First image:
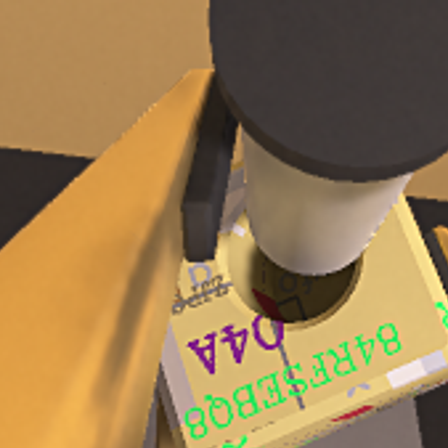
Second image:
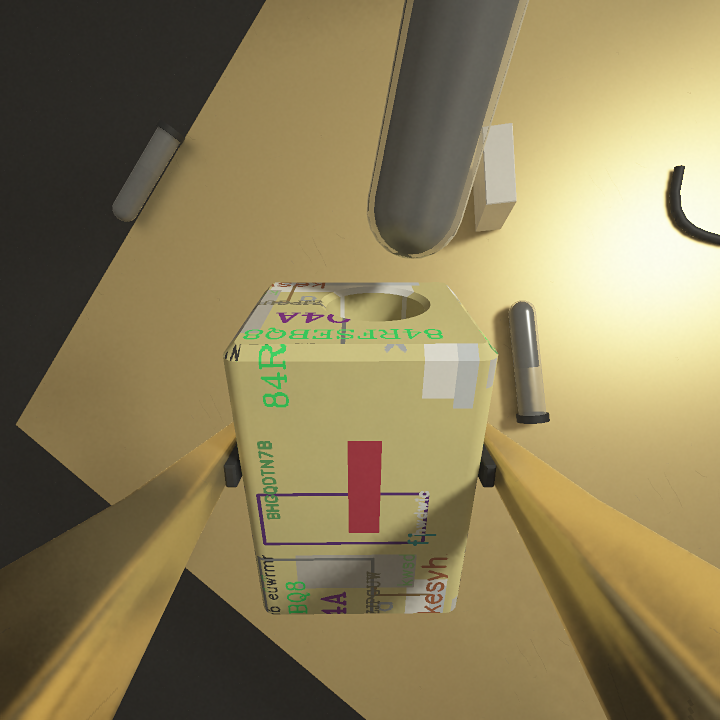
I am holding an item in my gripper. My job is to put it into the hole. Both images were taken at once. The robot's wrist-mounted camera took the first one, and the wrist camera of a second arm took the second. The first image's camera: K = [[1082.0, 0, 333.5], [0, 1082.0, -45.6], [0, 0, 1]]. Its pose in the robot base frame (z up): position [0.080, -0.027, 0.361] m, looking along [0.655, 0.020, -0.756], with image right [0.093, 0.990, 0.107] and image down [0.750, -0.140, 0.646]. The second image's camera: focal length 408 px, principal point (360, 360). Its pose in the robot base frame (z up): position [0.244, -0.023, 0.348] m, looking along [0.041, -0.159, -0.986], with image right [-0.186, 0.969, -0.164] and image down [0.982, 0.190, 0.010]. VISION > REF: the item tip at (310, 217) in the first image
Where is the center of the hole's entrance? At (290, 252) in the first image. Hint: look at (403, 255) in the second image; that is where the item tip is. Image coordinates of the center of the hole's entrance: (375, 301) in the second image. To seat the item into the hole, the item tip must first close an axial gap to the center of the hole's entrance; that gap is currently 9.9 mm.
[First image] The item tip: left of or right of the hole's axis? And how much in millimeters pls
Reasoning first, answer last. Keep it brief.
Tip at (310, 217), hole at (290, 252)
Gap along the axis ≈ 9.9 mm
Pushed straight in, it lands at (319, 226)
Its miss has a component of 29.1 px right
Scale that way ≈ 5.92 px/mm
Offset = 29.1 / 5.92 = 4.9 mm
So: Right, 4.9 mm

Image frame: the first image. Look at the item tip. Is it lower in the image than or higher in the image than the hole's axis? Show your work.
Tip at (310, 217), hole at (290, 252)
Gap along the axis ≈ 9.9 mm
Pushed straight in, it lands at (319, 226)
Its miss has a component of 25.1 px up in the image
Scale that way ≈ 6.13 px/mm
Offset = 25.1 / 6.13 = 4.1 mm
So: Higher
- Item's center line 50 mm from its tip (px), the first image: (328, 144)
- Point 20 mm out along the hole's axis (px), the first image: (267, 234)
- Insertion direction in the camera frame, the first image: [0.14, 0.38, 0.91]
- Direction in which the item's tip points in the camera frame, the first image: [-0.06, 0.39, 0.92]
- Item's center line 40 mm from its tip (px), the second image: (459, 27)
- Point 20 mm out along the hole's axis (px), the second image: (376, 207)
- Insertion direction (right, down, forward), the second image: [0.00, 0.90, 0.44]
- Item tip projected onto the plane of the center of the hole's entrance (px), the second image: (401, 299)

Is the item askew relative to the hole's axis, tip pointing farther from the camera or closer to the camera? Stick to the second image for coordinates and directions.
Farther

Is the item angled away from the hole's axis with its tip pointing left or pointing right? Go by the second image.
Left

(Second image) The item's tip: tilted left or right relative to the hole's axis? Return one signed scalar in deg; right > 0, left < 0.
-11
